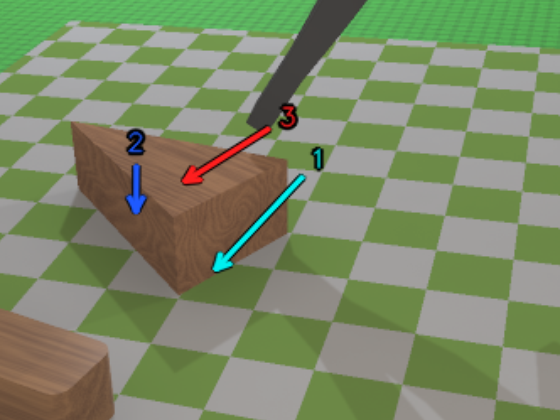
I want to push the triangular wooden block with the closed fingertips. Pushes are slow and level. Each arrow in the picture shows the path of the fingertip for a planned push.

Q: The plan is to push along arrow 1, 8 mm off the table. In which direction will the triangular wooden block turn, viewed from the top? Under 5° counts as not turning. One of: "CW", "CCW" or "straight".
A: CW
